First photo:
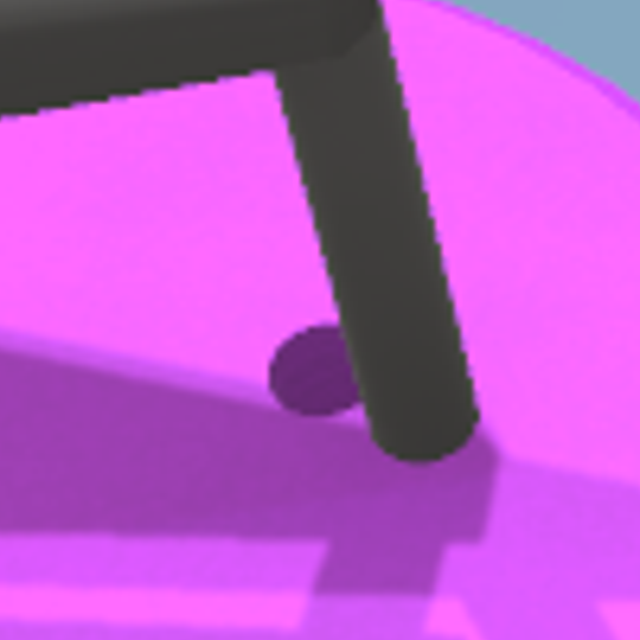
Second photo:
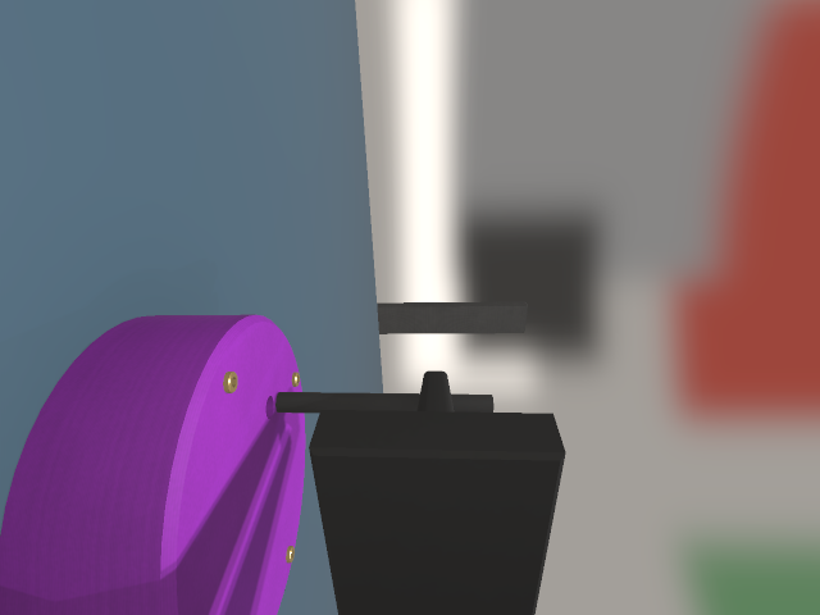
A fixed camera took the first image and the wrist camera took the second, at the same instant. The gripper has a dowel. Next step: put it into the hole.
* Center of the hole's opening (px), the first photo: [325, 369]
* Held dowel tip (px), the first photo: [423, 417]
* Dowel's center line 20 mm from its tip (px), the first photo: [369, 204]
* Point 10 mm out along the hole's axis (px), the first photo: [293, 260]
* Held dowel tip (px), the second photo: [278, 402]
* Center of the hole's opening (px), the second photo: [269, 407]
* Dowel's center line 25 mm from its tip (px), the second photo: [362, 403]
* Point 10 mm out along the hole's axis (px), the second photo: [304, 407]
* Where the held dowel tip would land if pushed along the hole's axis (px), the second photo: [277, 402]
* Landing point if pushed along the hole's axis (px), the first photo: [424, 420]
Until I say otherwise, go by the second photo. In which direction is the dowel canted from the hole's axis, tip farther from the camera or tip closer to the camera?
Closer
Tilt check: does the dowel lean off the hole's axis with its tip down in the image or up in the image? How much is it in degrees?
1° up
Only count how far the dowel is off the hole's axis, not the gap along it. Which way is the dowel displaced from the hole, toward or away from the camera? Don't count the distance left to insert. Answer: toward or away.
away
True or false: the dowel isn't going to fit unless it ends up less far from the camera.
True
